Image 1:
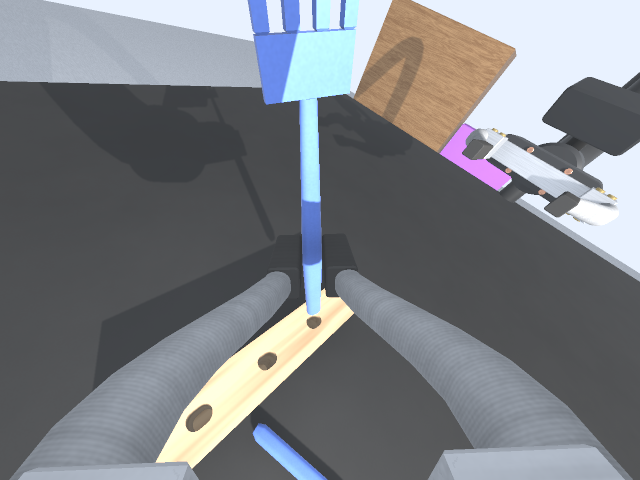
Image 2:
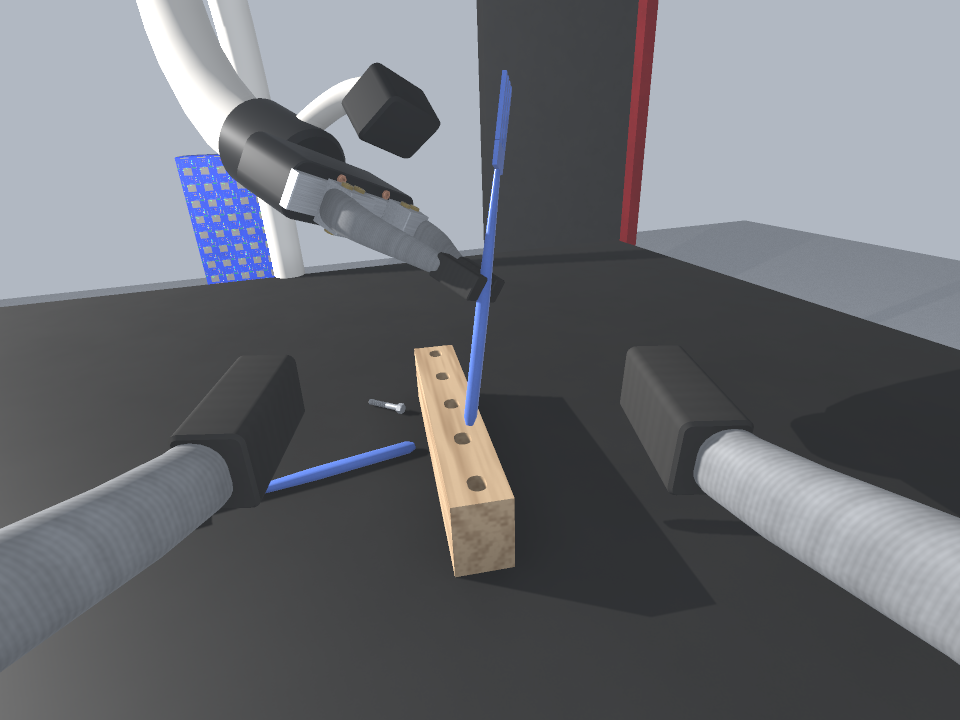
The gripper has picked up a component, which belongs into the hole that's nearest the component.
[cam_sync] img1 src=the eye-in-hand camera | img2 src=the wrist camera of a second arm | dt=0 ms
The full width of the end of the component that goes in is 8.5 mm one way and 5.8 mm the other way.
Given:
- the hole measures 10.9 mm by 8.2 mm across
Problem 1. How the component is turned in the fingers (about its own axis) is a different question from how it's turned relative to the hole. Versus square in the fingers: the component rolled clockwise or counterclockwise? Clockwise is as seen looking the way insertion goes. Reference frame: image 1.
counterclockwise
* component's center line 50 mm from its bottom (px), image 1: (312, 269)
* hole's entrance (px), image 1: (314, 321)
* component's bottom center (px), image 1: (313, 312)
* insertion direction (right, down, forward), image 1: [-0.32, 0.62, 0.72]
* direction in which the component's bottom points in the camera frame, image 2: [-0.11, 0.98, 0.15]
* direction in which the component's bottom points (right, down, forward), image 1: [0.00, 0.63, 0.78]
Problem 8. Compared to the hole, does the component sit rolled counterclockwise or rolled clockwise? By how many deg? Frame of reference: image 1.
clockwise, 22 degrees
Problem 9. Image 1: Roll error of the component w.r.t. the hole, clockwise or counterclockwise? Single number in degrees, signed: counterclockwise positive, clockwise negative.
-22
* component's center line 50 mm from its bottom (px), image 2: (481, 320)
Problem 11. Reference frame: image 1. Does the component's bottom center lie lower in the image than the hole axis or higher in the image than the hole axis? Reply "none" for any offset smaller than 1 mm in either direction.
higher
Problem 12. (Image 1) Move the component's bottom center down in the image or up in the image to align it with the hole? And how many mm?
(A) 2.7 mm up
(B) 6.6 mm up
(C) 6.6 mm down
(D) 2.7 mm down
D
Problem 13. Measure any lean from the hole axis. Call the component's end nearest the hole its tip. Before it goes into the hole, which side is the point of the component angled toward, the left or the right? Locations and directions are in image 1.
It's angled toward the right.
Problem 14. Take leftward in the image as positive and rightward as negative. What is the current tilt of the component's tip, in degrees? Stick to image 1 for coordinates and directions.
-18°
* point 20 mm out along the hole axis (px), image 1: (324, 308)
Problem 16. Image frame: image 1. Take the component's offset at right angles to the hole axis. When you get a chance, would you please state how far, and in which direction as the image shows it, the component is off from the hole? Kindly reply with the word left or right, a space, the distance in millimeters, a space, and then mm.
left 2.7 mm
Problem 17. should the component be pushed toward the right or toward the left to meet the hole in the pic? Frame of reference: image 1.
toward the right
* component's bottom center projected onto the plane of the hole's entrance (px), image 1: (310, 316)
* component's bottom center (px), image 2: (469, 424)
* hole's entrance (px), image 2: (462, 438)
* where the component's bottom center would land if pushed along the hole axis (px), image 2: (470, 437)
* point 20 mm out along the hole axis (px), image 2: (460, 402)
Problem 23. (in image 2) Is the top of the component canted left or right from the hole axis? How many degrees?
right, 9 degrees
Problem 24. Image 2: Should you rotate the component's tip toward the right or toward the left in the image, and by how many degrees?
Toward the right, 9°
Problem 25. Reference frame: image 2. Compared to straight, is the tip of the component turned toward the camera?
Yes
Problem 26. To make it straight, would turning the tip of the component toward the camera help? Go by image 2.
No
